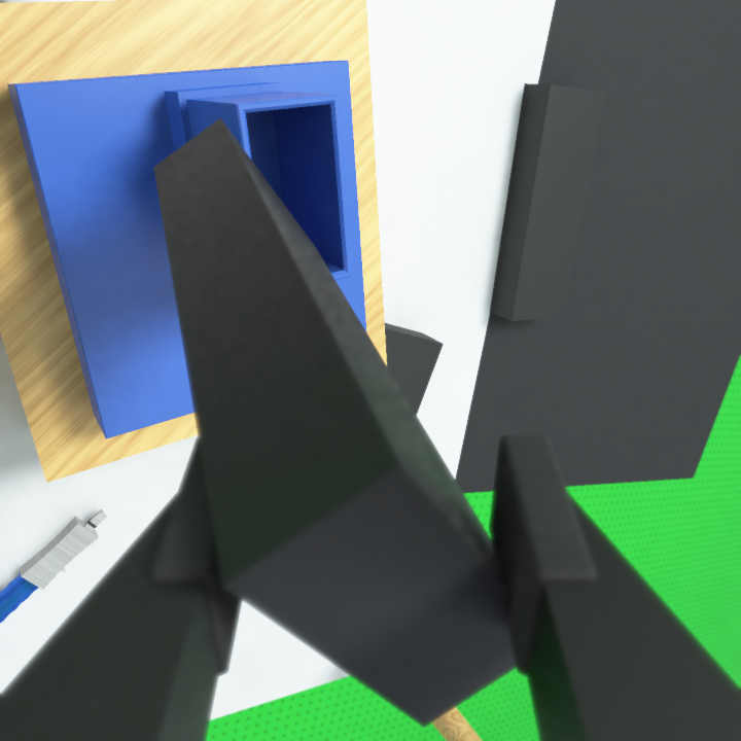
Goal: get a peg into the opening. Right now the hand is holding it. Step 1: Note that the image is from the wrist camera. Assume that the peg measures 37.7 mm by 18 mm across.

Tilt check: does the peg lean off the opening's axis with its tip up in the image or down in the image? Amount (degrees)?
15° up

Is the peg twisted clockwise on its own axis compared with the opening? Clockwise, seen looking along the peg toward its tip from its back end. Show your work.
Across its tip, its midline runs from (208, 232) to (271, 186)
Matched to the opening, that would run from (200, 213) to (278, 205)
So it's rolled about 31° counterclockwise
So: no

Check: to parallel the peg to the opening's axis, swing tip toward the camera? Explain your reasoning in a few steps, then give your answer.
Tip at (239, 209)
50 mm back along its center line: (282, 310)
If it were straight, that would be at (343, 253)
The difference has a component of 32.9 px toward the camera
At about 5.04 px/mm, that's 32.9 / 5.04 = 6.5 mm
Its back end leans asin(6.5 / 50) = 7° that way, so its tip points away from the camera
So: yes

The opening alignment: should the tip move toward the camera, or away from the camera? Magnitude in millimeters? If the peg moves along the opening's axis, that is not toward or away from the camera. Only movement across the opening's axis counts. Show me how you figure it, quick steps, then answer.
Tip at (239, 209), opening at (299, 198)
Gap along the axis ≈ 3.0 mm
Pushed straight in, it lands at (235, 207)
Its miss has a component of 58.5 px toward the camera
Scale that way ≈ 3.88 px/mm
Offset = 58.5 / 3.88 = 15.1 mm
So: 15.1 mm away

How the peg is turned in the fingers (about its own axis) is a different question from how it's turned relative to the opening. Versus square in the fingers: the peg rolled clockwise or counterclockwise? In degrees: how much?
31° counterclockwise

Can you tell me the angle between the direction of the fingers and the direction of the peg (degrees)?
18

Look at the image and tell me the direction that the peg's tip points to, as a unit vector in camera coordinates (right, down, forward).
[-0.30, -0.53, 0.79]

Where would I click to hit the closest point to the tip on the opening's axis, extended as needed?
(305, 199)
